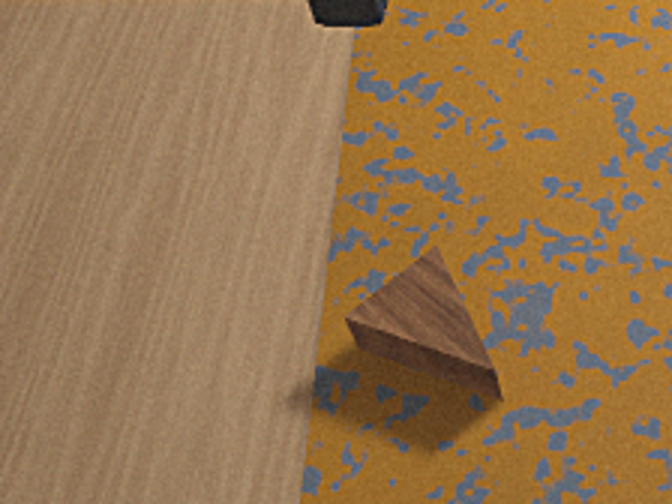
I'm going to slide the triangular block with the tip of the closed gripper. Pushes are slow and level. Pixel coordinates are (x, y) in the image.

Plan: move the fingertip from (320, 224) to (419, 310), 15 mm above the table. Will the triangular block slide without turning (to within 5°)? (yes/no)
yes
